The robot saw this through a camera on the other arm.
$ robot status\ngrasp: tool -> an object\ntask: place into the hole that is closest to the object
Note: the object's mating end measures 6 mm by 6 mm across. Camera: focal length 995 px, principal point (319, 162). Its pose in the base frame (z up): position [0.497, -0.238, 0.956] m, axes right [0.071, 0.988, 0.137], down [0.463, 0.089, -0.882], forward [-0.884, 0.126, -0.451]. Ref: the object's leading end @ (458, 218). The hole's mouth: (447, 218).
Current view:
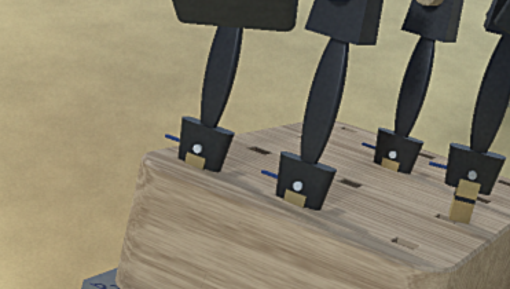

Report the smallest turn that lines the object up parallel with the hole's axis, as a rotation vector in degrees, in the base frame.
[-1, -2, 0]

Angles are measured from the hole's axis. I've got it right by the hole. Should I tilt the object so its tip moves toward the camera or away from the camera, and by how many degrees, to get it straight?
Tip toward the camera, 3°

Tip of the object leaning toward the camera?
No

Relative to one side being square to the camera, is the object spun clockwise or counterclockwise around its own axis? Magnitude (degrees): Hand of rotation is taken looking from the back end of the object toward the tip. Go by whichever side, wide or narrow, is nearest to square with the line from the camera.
Can't tell exactly from this view: probably between 19° clockwise and 13° counterclockwise. A closer look or another angle would help.

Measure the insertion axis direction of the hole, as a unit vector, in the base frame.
[0.21, -0.13, -0.97]

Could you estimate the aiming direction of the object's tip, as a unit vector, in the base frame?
[0.17, -0.11, -0.98]

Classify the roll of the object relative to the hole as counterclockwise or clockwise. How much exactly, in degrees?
Can't tell exactly from this view: probably between 4° counterclockwise and 35° counterclockwise. I'd look again from closer, or from another side.

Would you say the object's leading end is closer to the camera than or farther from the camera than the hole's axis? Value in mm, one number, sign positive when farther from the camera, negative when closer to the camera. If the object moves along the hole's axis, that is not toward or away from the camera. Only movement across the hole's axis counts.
0
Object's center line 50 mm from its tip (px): (506, 54)
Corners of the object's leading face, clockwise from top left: (448, 213), (468, 218), (468, 224), (448, 219)
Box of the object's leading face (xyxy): [448, 213, 468, 224]
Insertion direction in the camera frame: [-0.25, 0.94, 0.23]
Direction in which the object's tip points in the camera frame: [-0.23, 0.93, 0.28]

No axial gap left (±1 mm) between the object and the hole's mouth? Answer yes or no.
Yes
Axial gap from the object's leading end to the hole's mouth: 1 mm
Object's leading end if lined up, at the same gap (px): (447, 215)
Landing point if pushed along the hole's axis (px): (457, 221)
